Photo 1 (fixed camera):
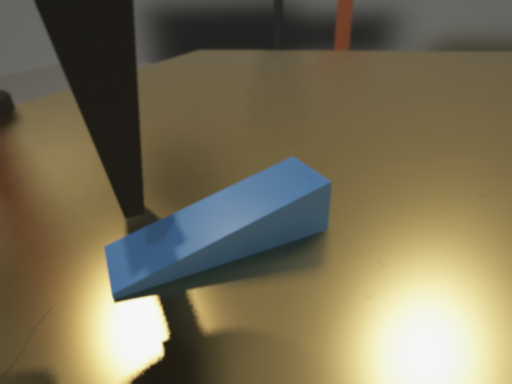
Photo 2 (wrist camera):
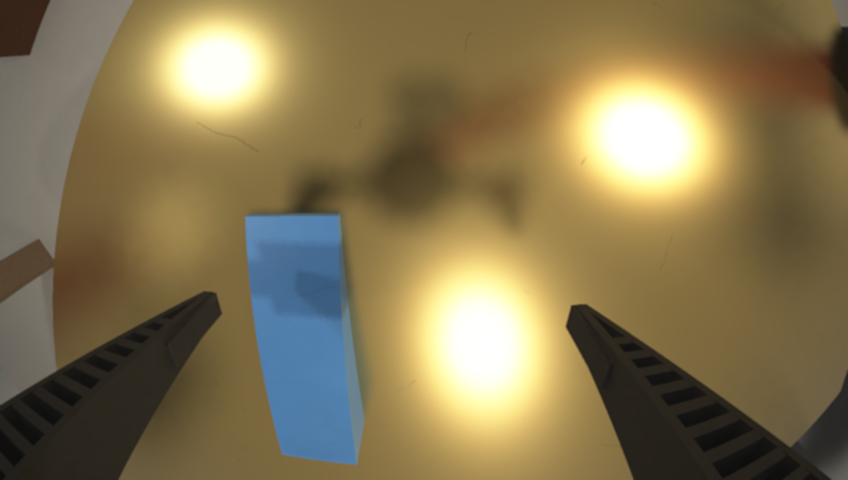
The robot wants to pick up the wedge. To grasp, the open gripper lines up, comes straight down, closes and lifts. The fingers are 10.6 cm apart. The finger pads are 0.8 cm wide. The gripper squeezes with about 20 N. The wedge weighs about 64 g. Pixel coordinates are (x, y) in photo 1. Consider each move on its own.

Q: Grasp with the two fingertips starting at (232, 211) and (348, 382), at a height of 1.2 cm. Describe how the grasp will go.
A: A finger hits the wedge on the way in.

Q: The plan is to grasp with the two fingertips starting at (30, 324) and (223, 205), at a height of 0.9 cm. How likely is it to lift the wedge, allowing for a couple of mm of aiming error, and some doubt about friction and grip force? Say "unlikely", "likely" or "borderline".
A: unlikely

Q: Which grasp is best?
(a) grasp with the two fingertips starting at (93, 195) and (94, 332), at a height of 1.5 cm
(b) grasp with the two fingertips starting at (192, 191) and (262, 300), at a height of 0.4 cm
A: (b)

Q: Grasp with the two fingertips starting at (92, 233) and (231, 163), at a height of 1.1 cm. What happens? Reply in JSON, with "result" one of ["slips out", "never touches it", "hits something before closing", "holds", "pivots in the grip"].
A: {"result": "never touches it"}

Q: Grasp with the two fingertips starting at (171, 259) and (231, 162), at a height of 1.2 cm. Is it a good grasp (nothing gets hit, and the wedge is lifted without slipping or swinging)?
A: No.

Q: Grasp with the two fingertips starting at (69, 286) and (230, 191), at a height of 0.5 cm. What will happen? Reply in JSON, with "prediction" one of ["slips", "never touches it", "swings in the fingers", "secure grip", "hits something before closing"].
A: {"prediction": "slips"}

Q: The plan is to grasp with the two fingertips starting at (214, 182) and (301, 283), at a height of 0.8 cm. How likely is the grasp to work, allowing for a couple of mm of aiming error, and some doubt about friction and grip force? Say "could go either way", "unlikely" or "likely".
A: likely
